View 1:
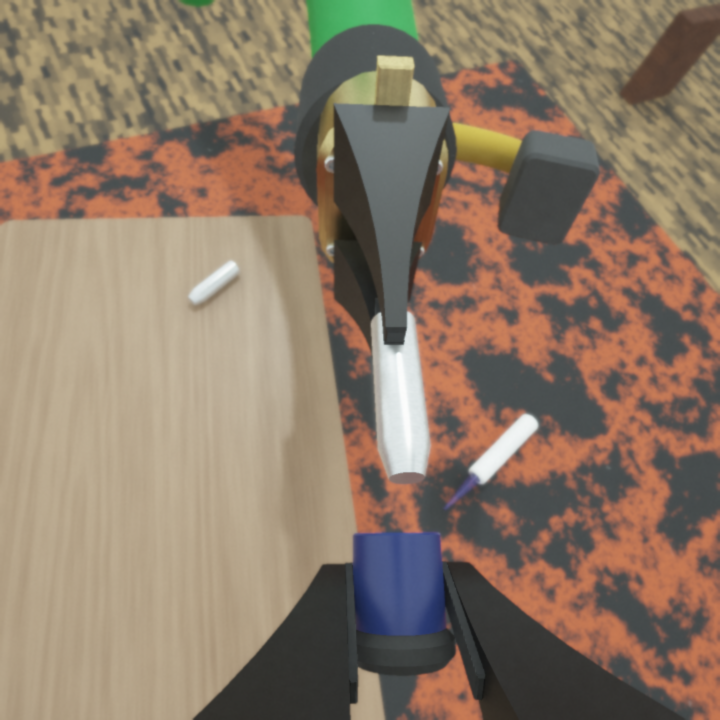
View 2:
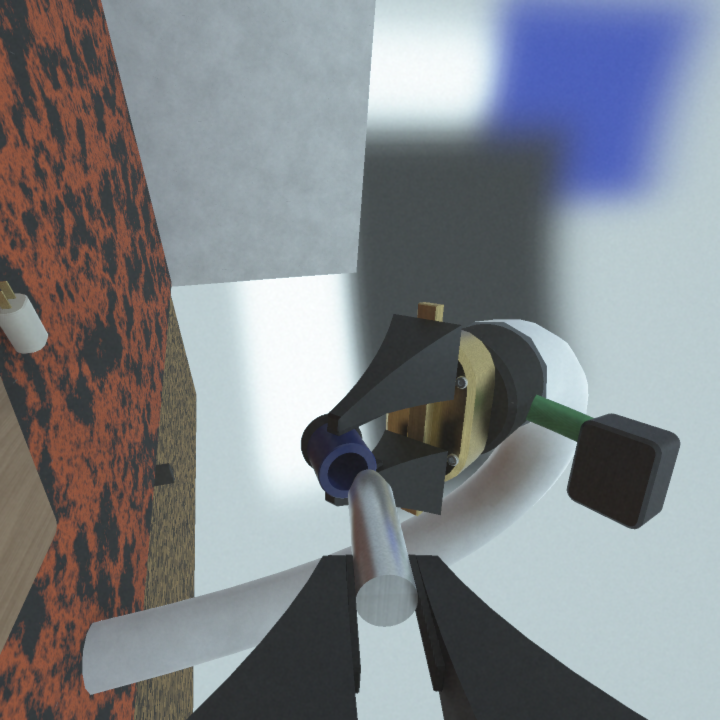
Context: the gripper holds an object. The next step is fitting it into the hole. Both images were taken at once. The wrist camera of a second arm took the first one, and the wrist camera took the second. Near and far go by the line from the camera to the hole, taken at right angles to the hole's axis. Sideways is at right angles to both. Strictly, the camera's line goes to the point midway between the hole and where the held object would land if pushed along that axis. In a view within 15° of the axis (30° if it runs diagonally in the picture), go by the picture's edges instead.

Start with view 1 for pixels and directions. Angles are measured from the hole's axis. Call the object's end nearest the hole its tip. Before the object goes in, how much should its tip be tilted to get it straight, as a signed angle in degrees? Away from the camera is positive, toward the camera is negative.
+14°
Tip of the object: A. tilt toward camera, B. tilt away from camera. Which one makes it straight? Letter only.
B
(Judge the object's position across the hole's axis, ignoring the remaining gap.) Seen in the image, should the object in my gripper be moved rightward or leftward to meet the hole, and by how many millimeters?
Leftward, 2.9 mm
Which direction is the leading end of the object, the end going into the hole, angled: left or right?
right
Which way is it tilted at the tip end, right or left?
right
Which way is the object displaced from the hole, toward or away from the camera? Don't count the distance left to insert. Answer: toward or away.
toward
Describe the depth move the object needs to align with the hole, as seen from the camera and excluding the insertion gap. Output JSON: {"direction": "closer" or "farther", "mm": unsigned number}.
{"direction": "farther", "mm": 2.3}
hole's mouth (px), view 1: [396, 532]
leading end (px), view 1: [406, 478]
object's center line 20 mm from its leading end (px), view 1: [399, 399]
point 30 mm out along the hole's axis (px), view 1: [391, 399]
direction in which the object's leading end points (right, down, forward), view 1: [0.03, 0.82, -0.56]
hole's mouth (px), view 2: [348, 471]
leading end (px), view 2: [368, 482]
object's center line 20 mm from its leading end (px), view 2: [374, 524]
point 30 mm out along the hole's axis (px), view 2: [381, 530]
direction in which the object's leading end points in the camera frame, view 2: [-0.07, -0.26, 0.96]
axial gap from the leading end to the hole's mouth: 11.2 mm
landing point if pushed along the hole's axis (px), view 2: [356, 463]
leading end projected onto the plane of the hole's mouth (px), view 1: [409, 532]
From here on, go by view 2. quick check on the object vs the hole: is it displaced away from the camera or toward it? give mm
toward the camera, 0.8 mm
